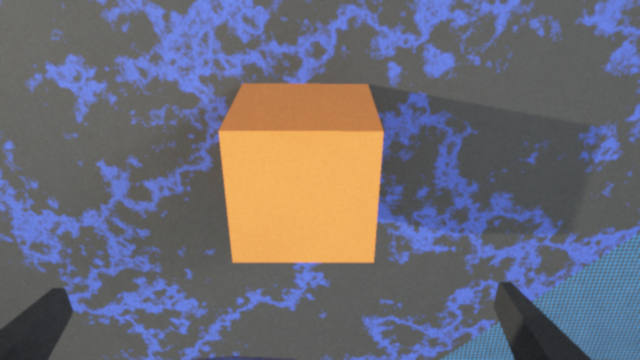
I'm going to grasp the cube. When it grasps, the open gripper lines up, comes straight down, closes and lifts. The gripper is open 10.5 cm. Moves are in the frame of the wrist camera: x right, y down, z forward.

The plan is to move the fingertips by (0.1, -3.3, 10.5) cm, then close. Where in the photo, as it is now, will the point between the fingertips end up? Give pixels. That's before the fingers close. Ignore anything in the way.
(303, 170)

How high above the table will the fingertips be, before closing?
3.4 cm

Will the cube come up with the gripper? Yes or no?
Yes
